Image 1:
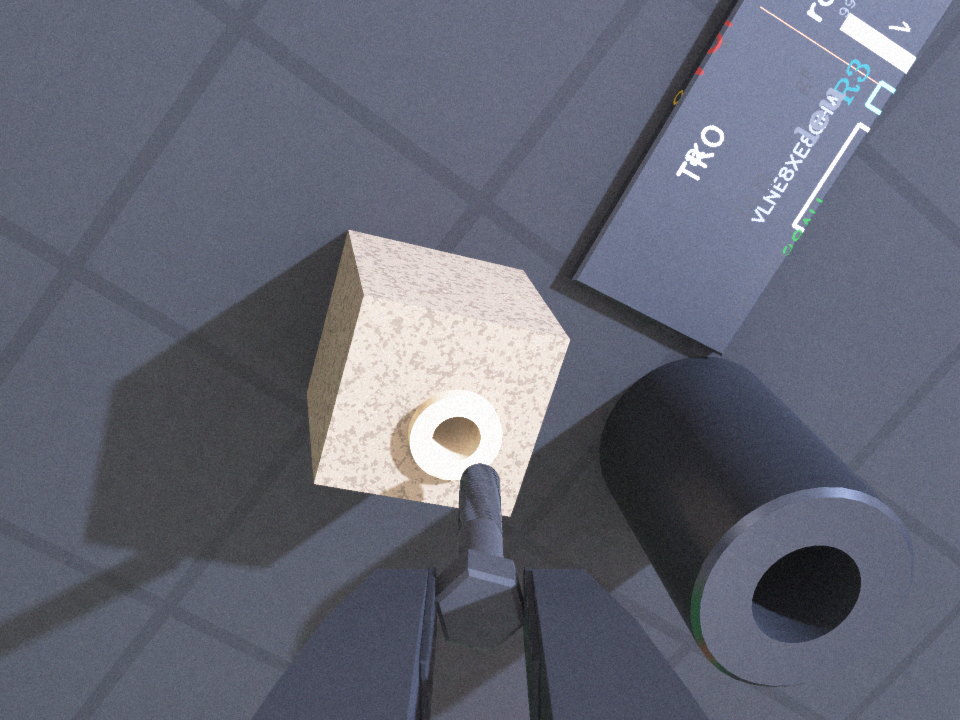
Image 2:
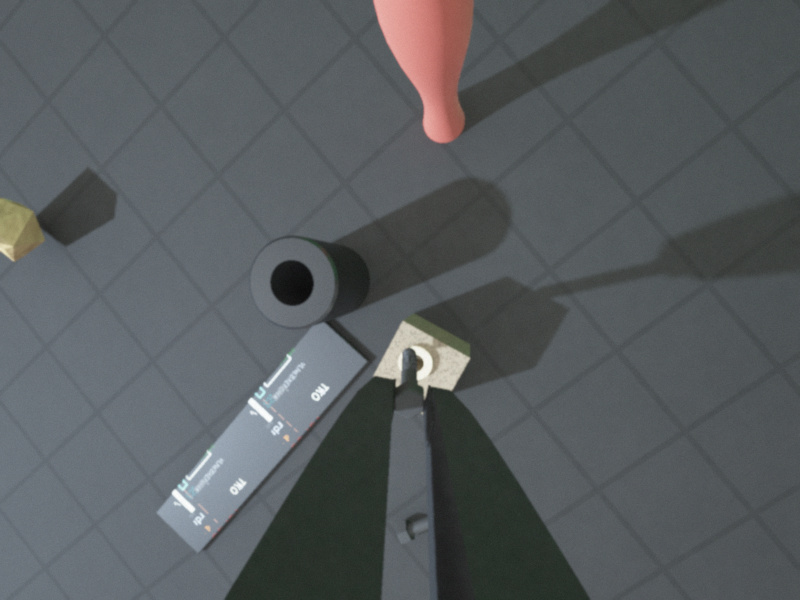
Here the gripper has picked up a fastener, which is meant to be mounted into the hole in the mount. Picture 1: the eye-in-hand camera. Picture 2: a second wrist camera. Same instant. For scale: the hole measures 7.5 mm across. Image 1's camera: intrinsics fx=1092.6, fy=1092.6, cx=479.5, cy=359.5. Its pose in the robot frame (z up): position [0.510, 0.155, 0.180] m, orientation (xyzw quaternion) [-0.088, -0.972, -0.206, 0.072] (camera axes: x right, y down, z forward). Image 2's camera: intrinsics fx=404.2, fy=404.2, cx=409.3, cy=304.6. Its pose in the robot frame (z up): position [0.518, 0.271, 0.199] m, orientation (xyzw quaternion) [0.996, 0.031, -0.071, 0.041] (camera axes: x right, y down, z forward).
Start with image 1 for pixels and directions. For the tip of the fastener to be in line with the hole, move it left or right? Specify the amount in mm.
1.2 mm left
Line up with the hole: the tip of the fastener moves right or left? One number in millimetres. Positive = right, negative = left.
-1.2
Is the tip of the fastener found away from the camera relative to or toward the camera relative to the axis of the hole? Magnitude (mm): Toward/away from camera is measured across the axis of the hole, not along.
5.0 mm away
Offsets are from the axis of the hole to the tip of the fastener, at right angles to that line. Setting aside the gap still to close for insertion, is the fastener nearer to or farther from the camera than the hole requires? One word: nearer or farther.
farther
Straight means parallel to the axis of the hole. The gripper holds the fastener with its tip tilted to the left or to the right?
The tip is tilted to the right.
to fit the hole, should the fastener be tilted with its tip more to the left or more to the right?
left
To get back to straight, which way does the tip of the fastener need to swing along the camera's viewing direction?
Toward the camera
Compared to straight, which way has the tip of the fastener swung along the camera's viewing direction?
Away from the camera
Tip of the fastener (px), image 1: x=479, y=481
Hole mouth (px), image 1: x=456, y=439
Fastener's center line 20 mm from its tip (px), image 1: x=479, y=536
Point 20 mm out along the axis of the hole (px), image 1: x=479, y=506
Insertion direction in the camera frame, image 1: [-0.18, -0.39, 0.91]
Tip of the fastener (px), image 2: x=409, y=354
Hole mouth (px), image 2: x=415, y=363
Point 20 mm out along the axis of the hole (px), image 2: x=408, y=375
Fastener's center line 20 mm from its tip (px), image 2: x=409, y=375
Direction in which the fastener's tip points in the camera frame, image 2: [0.00, -0.25, 0.97]
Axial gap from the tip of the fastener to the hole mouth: 5.5 mm
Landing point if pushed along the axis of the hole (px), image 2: x=411, y=351
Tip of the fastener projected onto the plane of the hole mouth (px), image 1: x=473, y=463
